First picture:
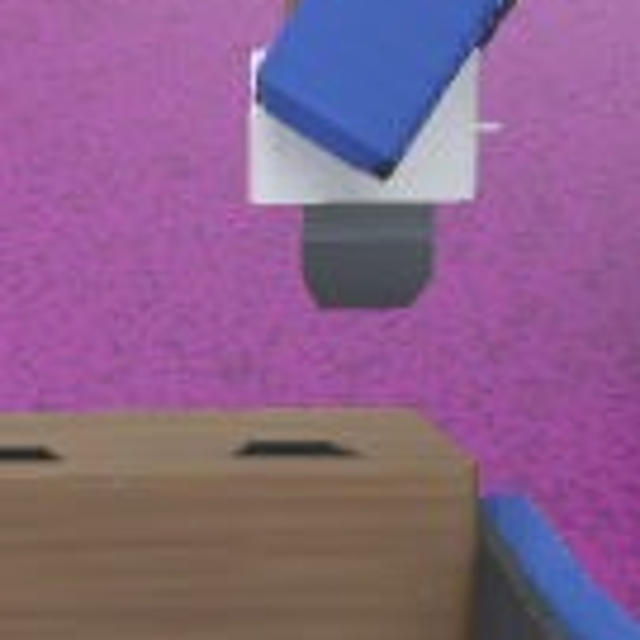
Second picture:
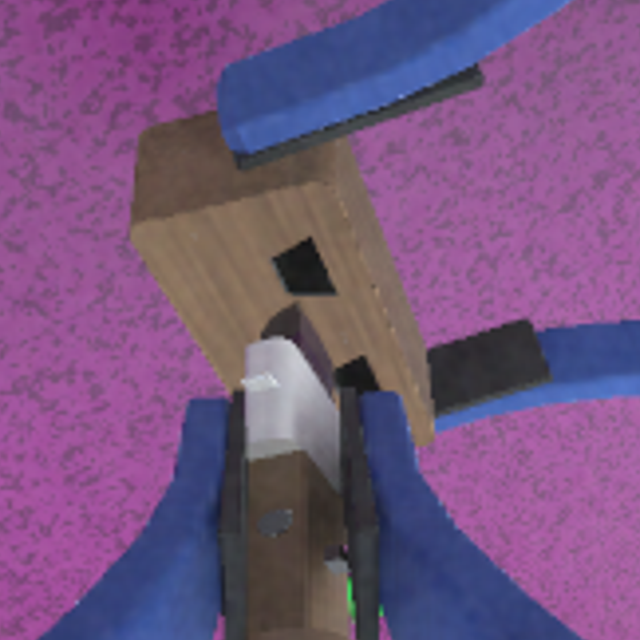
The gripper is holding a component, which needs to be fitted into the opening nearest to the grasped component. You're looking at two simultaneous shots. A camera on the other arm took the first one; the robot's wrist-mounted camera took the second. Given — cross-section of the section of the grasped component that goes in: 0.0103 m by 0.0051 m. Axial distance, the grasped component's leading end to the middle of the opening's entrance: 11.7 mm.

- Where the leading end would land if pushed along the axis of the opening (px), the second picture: x=292, y=243
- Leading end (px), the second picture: x=294, y=323

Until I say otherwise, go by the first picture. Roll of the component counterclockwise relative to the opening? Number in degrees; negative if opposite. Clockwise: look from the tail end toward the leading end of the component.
4
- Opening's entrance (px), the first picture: x=290, y=449
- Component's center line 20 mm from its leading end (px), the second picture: x=297, y=484
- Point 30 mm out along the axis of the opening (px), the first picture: x=295, y=72

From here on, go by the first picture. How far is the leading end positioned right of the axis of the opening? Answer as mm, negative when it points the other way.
5.2

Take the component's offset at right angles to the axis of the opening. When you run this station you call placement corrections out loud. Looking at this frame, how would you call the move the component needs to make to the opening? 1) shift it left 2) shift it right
1
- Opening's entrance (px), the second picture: x=301, y=272
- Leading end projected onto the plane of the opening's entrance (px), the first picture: x=355, y=449
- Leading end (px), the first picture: x=358, y=307
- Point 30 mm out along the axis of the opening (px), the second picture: x=307, y=495
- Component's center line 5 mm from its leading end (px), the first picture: x=359, y=244
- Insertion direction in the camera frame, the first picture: [0.01, 0.98, 0.19]
